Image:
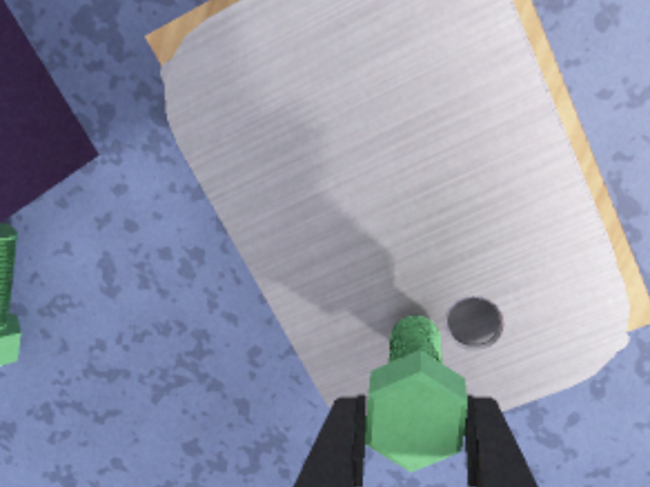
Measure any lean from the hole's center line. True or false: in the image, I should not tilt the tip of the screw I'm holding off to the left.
True

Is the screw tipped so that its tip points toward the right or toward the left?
Its tip points toward the left.

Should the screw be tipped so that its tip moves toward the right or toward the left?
Its tip should move toward the right.

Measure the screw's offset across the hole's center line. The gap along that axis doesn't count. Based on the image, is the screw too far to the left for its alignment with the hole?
Yes

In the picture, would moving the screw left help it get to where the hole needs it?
No

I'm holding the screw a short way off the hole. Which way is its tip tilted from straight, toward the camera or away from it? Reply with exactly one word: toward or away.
away

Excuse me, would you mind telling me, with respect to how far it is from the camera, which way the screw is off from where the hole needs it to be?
Too far from the camera

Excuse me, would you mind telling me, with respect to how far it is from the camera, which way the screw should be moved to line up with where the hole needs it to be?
Nearer the camera
